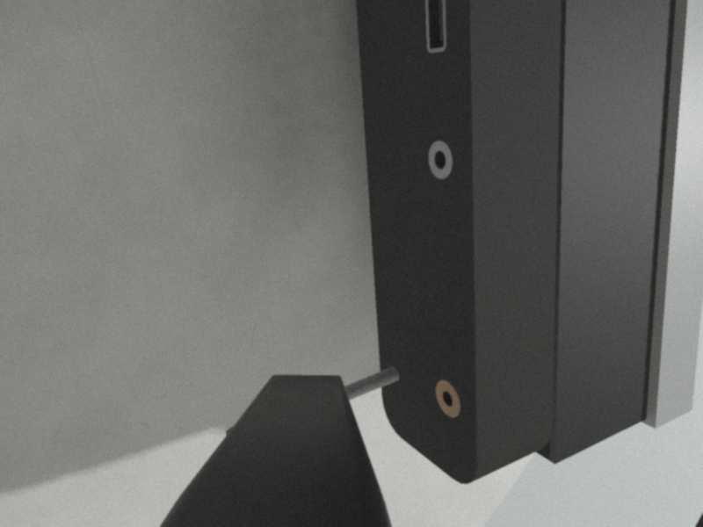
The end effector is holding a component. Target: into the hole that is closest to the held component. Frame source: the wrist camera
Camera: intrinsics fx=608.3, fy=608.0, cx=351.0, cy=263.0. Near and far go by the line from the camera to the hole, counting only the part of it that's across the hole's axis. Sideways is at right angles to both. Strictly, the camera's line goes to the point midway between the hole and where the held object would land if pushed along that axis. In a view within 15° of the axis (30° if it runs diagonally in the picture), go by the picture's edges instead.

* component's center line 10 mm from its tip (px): (366, 385)
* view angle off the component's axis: 63°
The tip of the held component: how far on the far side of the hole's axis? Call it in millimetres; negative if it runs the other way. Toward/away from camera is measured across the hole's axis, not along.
13.2
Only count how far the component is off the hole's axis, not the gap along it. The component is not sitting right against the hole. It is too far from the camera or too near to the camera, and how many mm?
Too far from the camera, by 13.2 mm.
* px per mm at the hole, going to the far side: 2.1
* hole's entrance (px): (447, 398)
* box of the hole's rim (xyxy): [442, 390, 452, 406]
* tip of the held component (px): (396, 372)
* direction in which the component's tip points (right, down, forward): [0.86, -0.26, 0.44]
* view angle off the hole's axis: 58°
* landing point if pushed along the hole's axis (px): (409, 368)
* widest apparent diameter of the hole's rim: 17 px
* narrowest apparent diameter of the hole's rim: 9 px
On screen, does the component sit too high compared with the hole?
Yes
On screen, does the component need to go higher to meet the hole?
No
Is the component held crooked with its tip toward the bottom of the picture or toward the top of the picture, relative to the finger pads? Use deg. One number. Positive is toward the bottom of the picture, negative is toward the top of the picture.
-7
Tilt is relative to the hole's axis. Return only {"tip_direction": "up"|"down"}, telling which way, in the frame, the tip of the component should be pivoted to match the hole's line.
{"tip_direction": "down"}
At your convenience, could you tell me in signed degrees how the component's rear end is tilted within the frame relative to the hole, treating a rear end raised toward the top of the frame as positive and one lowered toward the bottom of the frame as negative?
-3°
